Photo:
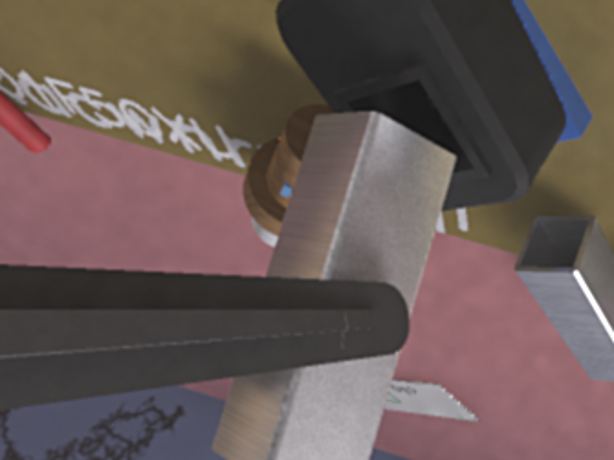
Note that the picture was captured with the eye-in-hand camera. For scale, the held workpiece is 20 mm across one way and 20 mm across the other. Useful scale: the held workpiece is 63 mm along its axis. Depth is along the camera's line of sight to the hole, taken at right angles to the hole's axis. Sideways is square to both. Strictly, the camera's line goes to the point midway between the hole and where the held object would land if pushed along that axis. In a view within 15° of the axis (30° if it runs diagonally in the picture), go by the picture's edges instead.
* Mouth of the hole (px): [411, 135]
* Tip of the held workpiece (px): [386, 137]
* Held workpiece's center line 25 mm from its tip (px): [348, 263]
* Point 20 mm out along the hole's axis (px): [357, 199]
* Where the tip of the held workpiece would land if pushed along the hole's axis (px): [404, 116]
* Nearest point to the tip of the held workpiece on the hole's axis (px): [394, 155]
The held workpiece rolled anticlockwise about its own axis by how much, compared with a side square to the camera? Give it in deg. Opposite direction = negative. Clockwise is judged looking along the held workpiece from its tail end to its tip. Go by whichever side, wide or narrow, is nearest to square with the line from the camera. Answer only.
-33
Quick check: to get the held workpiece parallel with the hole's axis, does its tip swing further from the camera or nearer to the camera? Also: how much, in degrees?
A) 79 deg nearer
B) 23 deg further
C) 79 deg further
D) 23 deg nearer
B
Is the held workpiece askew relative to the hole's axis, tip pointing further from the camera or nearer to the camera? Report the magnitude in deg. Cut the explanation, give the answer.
Nearer, 23 deg
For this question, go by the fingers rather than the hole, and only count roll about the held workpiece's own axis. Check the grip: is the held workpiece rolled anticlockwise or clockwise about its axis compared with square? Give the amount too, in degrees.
Anticlockwise, 10 deg
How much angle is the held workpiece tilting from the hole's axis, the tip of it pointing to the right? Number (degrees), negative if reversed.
-22
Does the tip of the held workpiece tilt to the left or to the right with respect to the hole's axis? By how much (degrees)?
Left, 22 deg
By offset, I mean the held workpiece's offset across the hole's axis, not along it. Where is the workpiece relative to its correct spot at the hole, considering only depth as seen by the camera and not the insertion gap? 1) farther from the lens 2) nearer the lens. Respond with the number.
2
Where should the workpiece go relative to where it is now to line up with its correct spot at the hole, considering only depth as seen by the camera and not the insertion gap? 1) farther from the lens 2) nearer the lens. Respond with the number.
1
